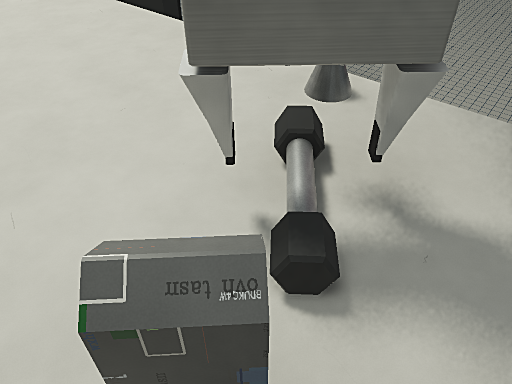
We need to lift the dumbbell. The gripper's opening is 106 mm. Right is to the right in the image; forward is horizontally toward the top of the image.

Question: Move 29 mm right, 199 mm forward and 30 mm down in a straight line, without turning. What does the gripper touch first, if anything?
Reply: Nothing
